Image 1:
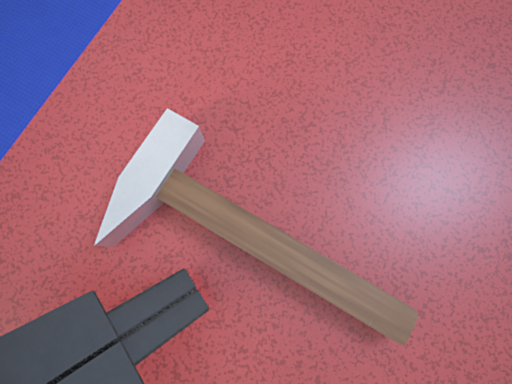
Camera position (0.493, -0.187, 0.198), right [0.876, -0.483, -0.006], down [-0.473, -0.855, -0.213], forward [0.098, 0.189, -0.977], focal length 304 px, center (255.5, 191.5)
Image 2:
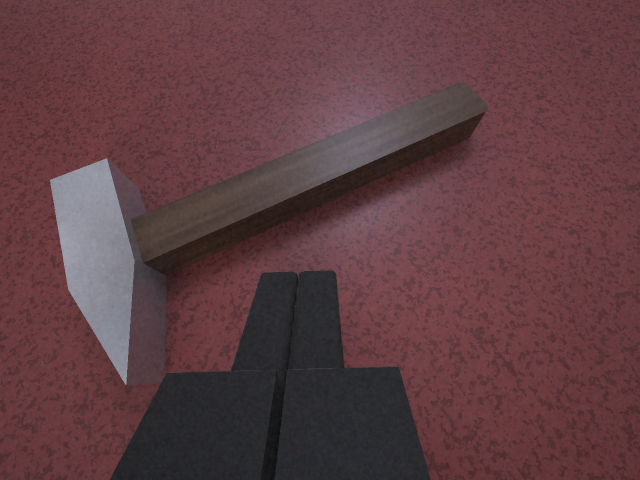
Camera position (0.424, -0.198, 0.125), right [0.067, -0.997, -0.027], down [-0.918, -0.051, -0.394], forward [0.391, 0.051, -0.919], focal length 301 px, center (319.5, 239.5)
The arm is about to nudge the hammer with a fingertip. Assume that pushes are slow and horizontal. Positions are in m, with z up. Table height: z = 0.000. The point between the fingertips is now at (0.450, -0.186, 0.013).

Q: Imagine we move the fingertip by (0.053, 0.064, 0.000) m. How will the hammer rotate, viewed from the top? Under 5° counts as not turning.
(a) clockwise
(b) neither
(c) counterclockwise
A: c
